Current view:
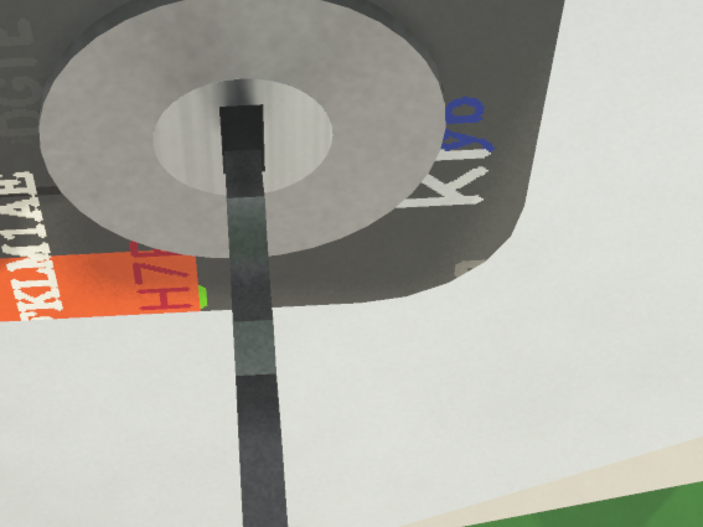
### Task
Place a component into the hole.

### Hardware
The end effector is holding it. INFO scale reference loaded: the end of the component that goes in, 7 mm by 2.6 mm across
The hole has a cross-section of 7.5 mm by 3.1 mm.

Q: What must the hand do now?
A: It's lined up and straight, so push it straight in.

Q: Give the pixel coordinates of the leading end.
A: (242, 159)

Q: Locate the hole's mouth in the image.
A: (242, 139)

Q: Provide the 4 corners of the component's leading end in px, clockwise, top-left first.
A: (224, 151), (260, 149), (261, 168), (225, 170)

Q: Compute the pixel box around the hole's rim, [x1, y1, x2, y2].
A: [219, 103, 265, 173]

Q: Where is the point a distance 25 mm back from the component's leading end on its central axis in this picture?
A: (261, 475)

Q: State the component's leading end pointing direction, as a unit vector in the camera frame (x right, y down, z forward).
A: [-0.04, -0.78, 0.62]

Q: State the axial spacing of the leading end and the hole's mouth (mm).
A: 2 mm

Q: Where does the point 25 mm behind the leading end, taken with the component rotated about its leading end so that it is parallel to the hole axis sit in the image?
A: (261, 475)

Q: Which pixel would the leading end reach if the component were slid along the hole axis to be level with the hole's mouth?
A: (241, 138)
